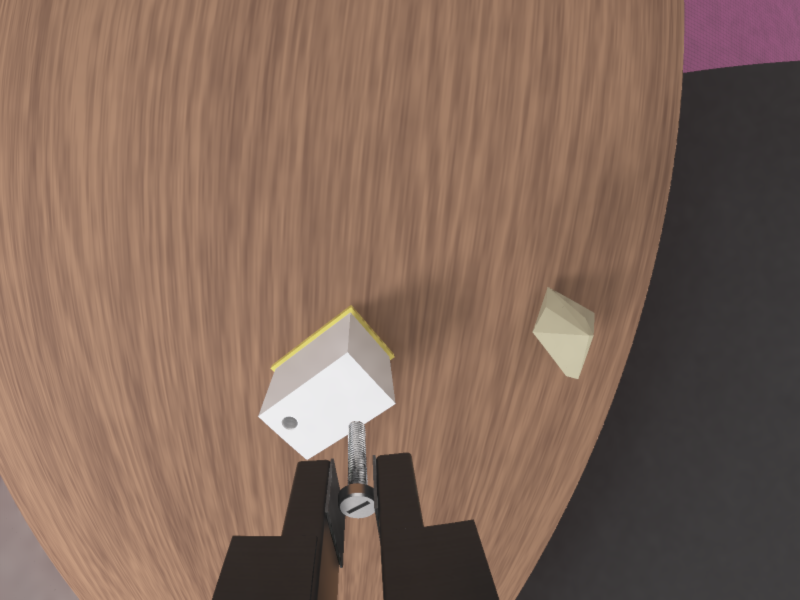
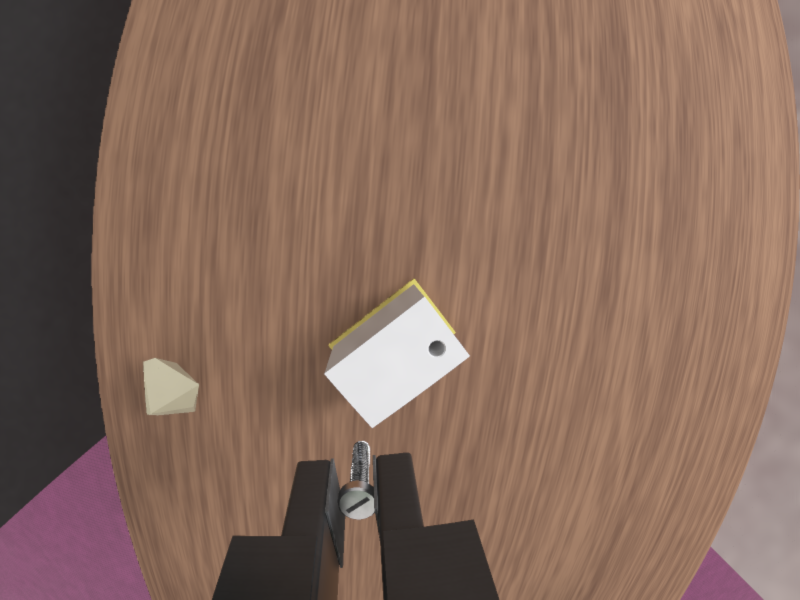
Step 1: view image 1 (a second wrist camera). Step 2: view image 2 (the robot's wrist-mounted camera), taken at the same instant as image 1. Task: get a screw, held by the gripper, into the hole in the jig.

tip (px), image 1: x=356, y=426
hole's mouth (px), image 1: x=290, y=423
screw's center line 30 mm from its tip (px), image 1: x=357, y=490
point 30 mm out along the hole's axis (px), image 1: x=280, y=467
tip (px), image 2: x=361, y=447
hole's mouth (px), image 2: x=436, y=348
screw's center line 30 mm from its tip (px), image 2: x=358, y=492
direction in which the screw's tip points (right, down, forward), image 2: [-0.05, -0.12, 0.99]
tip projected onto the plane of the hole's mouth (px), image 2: x=363, y=406
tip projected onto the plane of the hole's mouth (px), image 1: x=357, y=374

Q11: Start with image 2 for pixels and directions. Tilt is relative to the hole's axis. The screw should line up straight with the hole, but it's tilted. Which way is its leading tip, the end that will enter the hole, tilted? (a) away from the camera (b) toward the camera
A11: a

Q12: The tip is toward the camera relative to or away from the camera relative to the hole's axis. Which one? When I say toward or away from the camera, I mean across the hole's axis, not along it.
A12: away

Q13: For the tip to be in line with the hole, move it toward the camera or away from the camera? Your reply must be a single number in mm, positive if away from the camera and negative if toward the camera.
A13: -20.0
